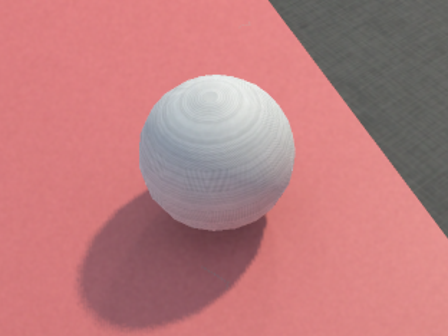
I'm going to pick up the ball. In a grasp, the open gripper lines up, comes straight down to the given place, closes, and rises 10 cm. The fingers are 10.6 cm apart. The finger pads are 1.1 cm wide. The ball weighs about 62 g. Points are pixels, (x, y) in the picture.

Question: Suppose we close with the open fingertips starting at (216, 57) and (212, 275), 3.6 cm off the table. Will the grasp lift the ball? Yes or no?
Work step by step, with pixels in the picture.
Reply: Way in: clear.
The fingers overlap it by 2.2 cm from their tips.
Width at the pads: 5.5 cm
Once gripped, the pads press on it about 10° from head-on.
Weight: about 62 g
Center of mass: (217, 153), 0.1 cm horizontally from the middle of where it's gripped
The pads can hold that.
Answer: Yes
